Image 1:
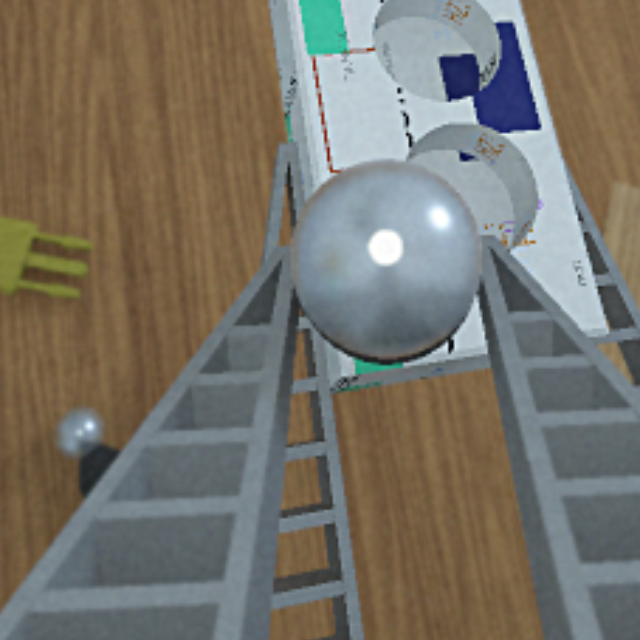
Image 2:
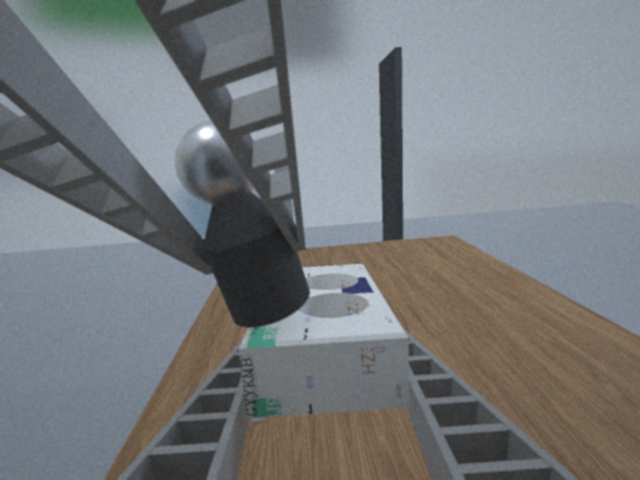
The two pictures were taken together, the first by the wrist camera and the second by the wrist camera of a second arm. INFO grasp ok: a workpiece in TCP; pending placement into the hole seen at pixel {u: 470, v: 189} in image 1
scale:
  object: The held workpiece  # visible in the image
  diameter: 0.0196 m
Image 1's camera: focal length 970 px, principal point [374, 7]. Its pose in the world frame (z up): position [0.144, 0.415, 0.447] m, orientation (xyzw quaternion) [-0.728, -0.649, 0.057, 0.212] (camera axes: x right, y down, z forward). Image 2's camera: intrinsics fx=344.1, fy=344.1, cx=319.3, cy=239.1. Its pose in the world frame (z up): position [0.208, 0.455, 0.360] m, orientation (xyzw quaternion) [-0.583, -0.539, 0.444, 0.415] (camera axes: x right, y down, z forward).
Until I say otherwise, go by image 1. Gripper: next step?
Swing the workpiece's rear end 11 degrees right and 10 degrees toward the top of the picture, pivoting on its leading end. Move the workpiece 12.9 mm right and 14.0 mm toward the top of the picture. Then push it straight in.
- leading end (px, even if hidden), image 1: [387, 277]
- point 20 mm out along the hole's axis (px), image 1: [514, 136]
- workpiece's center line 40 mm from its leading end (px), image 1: [386, 250]
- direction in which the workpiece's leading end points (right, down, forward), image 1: [0.02, 0.32, 0.95]
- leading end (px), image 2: [272, 304]
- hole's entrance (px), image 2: [333, 304]
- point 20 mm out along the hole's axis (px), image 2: [328, 233]
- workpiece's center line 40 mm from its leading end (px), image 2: [209, 140]
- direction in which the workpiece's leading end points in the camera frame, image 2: [0.28, 0.91, 0.30]
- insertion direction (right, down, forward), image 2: [0.06, 0.99, 0.16]
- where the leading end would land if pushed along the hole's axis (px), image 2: [274, 324]
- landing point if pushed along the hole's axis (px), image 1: [379, 286]
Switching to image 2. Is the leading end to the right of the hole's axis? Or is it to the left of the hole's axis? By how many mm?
left, 15.7 mm
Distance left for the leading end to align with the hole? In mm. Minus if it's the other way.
-15.7
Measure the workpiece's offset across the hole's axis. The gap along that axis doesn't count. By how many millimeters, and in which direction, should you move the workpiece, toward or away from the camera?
10.8 mm away from the camera
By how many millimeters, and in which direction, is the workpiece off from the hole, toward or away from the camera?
10.8 mm toward the camera
